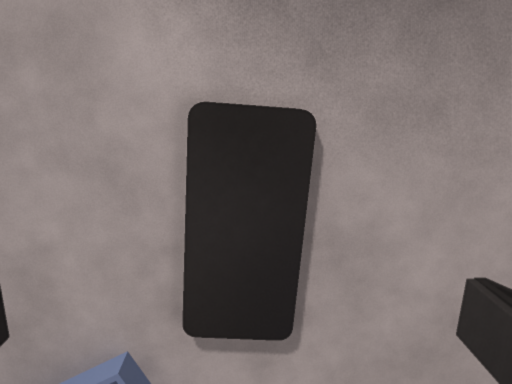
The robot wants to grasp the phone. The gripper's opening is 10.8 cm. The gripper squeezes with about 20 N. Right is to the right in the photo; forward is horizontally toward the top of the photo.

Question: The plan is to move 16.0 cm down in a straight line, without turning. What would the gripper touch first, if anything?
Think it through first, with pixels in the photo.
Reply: Path of the gripper's tip: (238, 306) to (240, 169)
Height above the table: 14.3 cm to -1.8 cm
After 14.4 cm, a finger hits the table at (329, 164).
Answer: The table
